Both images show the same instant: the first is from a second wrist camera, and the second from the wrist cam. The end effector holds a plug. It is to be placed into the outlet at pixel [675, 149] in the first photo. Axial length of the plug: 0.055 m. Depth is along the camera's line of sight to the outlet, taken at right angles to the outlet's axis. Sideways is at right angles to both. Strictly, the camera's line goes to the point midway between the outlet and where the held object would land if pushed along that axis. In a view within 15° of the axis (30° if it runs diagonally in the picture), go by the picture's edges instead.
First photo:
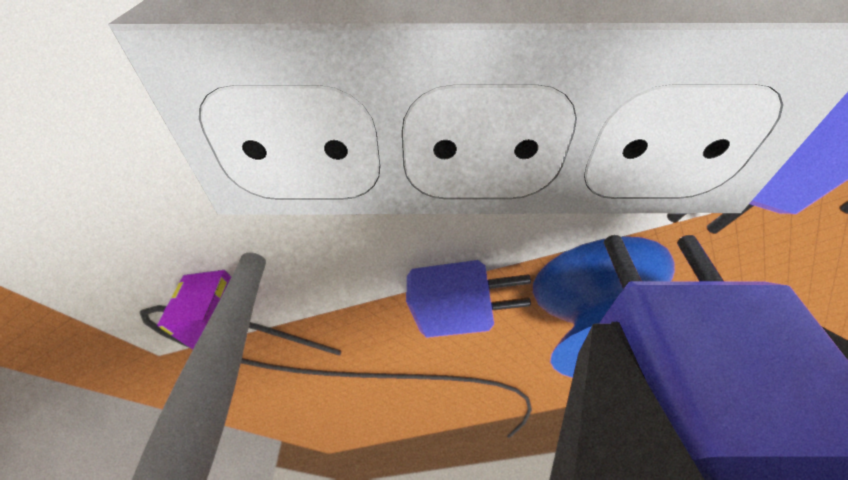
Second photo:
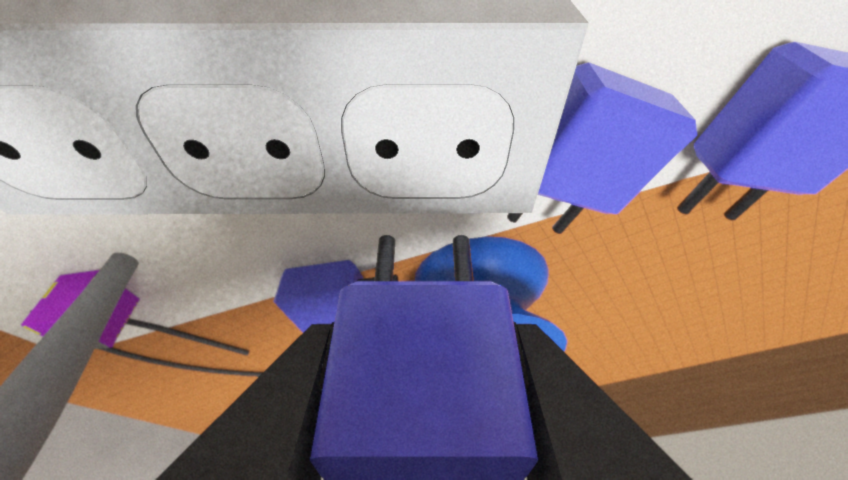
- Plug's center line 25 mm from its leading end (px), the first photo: (694, 326)
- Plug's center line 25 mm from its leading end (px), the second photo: (424, 326)

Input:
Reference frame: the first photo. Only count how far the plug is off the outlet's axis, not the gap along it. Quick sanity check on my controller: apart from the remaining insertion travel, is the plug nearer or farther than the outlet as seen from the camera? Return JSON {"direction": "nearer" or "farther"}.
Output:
{"direction": "farther"}

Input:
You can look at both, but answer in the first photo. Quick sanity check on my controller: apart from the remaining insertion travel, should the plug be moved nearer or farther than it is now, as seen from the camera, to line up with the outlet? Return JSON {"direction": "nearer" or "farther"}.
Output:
{"direction": "nearer"}

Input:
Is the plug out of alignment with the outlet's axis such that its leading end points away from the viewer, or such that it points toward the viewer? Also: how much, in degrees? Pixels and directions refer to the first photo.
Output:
0 degrees
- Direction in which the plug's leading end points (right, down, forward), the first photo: [0.00, -0.75, 0.66]
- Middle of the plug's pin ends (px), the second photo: (424, 239)

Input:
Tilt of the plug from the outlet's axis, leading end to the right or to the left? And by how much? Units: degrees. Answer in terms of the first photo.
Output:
0 degrees
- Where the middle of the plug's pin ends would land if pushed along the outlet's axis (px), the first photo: (634, 213)
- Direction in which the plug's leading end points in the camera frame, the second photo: [0.00, -0.75, 0.66]
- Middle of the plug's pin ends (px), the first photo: (648, 239)

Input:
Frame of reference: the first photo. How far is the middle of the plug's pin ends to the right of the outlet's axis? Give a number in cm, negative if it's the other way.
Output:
-1.50

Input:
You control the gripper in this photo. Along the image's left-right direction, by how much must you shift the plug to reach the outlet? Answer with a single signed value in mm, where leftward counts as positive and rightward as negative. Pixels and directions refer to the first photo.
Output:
-15.0 mm
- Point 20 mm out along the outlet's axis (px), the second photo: (428, 208)
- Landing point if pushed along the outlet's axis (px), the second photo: (423, 213)
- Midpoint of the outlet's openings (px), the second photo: (427, 149)
